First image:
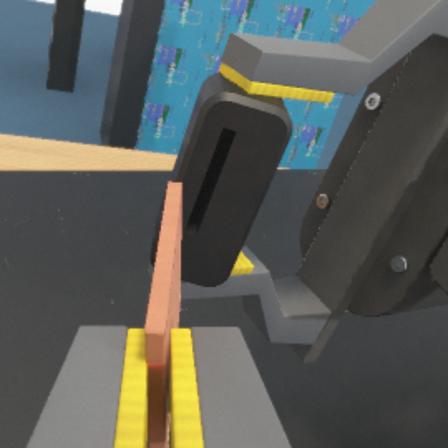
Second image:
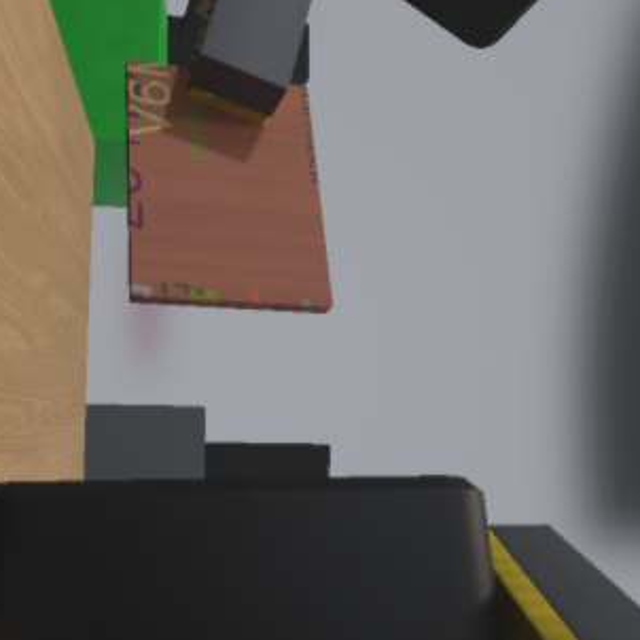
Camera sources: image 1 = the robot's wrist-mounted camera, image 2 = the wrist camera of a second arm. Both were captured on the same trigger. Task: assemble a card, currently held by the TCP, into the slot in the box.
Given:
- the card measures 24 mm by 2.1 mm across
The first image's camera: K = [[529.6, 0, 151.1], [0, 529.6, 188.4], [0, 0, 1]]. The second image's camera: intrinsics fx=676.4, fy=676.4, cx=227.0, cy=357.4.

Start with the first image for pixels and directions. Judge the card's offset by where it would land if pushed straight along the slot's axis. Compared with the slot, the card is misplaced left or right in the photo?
Left
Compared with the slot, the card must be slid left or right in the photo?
Right
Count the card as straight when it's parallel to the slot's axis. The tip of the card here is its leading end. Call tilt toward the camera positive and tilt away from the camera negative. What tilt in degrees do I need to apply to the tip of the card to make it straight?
-3°
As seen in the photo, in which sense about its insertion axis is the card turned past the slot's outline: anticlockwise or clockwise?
anticlockwise
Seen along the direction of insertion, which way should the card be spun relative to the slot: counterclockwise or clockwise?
It should be spun clockwise.
